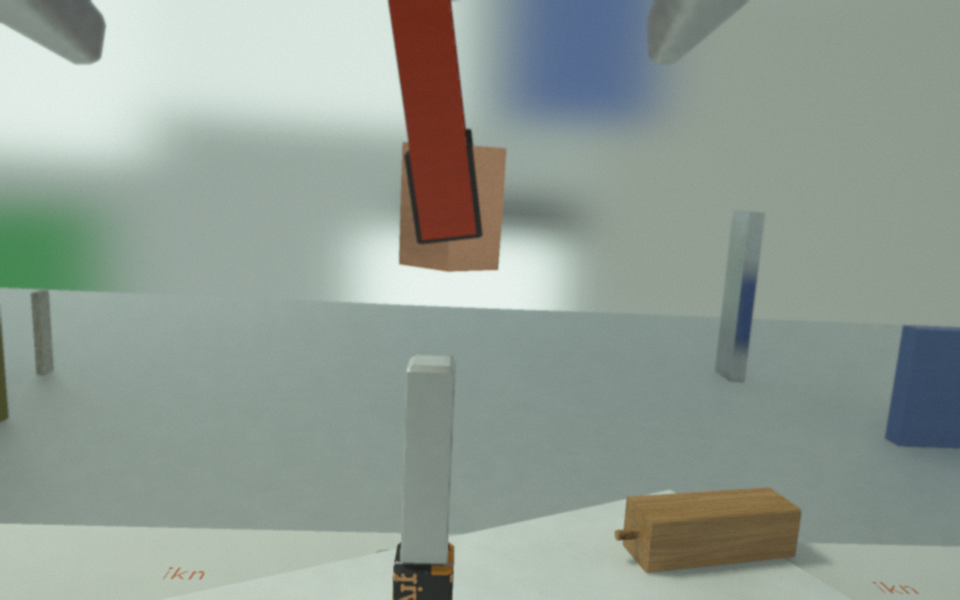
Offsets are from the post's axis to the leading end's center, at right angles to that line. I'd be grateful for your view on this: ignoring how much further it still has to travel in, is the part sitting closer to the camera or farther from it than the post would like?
farther
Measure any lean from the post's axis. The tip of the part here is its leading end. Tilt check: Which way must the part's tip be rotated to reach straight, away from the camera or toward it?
The tip must be rotated 2° toward the camera.
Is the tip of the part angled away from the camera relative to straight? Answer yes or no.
yes
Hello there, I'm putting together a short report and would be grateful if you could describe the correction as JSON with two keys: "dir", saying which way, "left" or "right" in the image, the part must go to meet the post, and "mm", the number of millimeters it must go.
{"dir": "left", "mm": 3.6}
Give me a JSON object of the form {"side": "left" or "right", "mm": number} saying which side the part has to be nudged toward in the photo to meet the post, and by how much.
{"side": "left", "mm": 3.6}
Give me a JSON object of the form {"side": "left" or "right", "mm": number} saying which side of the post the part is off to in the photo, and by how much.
{"side": "right", "mm": 3.6}
